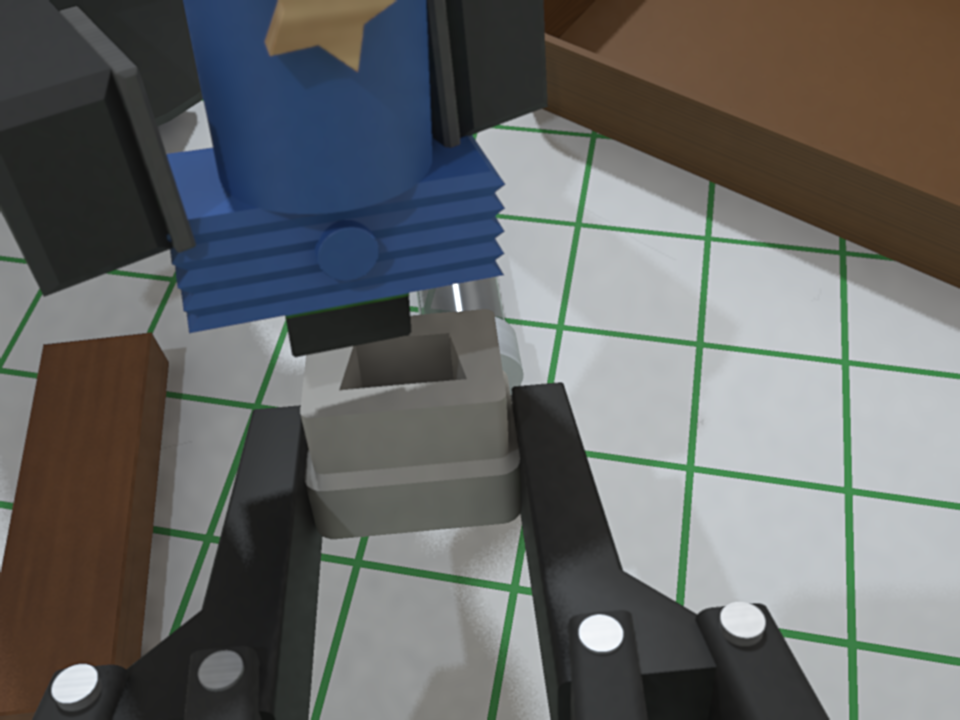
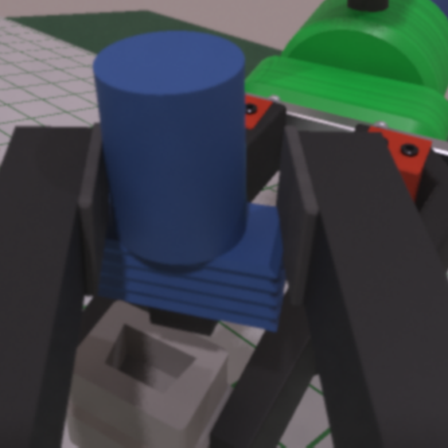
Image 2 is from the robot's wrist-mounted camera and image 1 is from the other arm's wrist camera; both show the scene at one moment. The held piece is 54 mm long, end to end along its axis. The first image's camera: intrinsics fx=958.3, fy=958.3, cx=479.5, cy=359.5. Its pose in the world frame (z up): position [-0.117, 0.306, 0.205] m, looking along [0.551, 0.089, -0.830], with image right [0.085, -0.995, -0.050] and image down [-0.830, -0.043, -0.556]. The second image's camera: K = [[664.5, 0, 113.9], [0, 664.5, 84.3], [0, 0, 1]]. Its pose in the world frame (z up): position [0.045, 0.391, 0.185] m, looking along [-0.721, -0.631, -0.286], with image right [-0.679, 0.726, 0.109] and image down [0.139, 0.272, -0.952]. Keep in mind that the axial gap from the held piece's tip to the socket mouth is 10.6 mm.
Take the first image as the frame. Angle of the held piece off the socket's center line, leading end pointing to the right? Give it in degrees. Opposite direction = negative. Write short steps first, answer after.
Leading end at [346, 327]
30 mm back along its center line: [319, 100]
If it were straight, that would be at [305, 101]
The difference has a component of 13.6 px to the right
At about 9.66 px/mm, that's 13.6 / 9.66 = 1.4 mm
Its rear end leans asin(1.4 / 30) = 3° that way, so its leading end points to the left
Answer: -3
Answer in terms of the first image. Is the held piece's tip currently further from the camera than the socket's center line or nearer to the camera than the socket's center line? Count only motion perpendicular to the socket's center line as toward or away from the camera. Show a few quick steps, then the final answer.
The first image: leading end at [346, 327], socket at [402, 360]
The second image: leading end at [186, 314], socket at [146, 358]
Let g be the gap along the axis, d the offset away from the first image's camera, and s the offset to the right in the first image
s ≈ -6.5 mm
In the first image it looks 5.0 mm out along the axis: 0.77 g + 0.64 d + 0.02 s = 5.0
In the second image it looks 7.4 mm out along the axis: 0.62 g - 0.7 d + 0.37 s = 7.4
Solving: g = 10.5 mm, d = -4.7 mm
Answer: nearer
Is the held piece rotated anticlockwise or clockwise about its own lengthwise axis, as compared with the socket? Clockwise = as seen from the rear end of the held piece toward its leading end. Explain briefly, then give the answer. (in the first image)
Across its leading end, its midline runs from [291, 338] to [400, 317]
Matched to the socket, that would run from [290, 330] to [401, 324]
So it's rolled about 13° anticlockwise
Answer: anticlockwise
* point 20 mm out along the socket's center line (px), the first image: [385, 235]
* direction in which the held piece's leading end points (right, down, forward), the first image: [0.00, 0.77, 0.64]
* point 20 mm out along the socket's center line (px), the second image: [142, 285]
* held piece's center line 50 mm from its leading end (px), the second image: [169, 83]
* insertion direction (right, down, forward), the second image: [0.06, 0.87, 0.49]
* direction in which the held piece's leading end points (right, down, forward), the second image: [0.10, 0.88, 0.47]
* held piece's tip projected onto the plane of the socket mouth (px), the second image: [186, 351]
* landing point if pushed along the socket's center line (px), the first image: [357, 390]
